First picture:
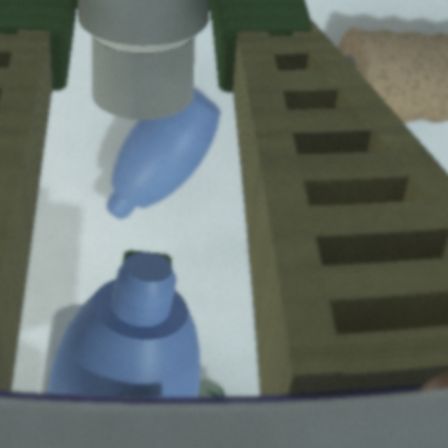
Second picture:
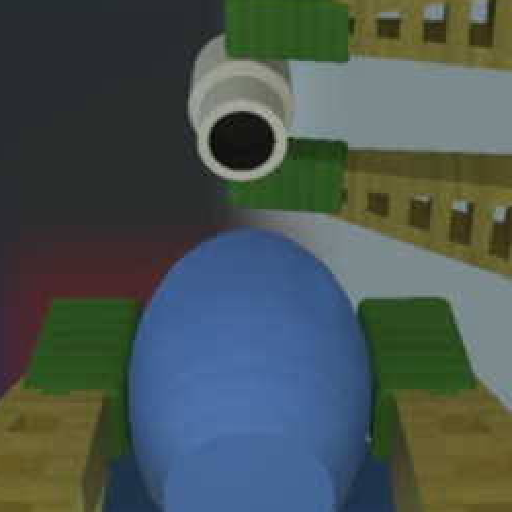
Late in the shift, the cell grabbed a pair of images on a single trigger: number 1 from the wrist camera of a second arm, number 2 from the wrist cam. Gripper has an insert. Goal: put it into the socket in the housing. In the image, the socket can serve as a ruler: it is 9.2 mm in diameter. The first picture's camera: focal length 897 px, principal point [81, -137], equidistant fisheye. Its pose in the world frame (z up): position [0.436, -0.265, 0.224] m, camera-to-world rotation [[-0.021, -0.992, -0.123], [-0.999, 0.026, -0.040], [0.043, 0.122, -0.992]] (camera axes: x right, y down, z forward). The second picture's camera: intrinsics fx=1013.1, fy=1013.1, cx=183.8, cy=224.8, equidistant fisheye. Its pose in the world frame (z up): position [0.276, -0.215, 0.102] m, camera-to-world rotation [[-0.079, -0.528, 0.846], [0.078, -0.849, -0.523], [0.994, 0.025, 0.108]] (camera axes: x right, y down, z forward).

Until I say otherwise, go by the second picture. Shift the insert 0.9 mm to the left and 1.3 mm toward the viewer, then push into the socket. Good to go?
No. Tilt the insert's back end 7° away from the viewer, pivoting on its tip. Then make that move, and push it straight in.
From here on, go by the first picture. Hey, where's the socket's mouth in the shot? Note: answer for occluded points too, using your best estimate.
[142, 94]
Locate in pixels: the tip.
[148, 266]
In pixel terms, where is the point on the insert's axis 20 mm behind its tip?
[127, 366]
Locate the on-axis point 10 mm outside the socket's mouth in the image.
[141, 163]
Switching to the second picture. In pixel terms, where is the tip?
[249, 256]
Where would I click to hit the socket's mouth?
[241, 141]
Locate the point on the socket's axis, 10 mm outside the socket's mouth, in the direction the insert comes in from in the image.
[242, 177]
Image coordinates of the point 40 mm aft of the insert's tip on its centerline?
[249, 478]
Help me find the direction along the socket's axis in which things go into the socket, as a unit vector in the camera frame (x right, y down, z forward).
[0.05, -0.52, 0.85]
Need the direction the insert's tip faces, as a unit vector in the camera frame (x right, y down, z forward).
[0.06, -0.41, 0.91]
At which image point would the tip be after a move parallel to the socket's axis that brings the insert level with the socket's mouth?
[248, 149]
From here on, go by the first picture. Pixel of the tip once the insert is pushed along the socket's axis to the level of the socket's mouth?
[153, 98]
